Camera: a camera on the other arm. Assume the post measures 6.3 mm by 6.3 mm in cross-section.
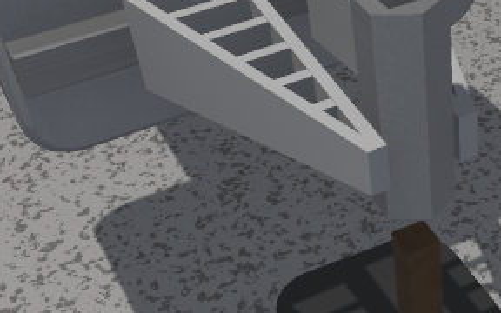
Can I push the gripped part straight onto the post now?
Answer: Yes. It's lined up and straight, so guide it straight on.
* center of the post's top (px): [415, 236]
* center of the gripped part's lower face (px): [412, 197]
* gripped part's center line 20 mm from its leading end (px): [406, 94]
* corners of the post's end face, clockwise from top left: [390, 232], [423, 219], [441, 241], [407, 254]
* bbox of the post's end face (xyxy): [390, 219, 441, 254]
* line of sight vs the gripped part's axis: 50.5 degrees
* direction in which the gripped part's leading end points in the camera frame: [0.04, 0.74, 0.67]
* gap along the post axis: 8 mm
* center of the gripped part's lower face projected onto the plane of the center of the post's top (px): [415, 236]
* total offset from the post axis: 0 mm
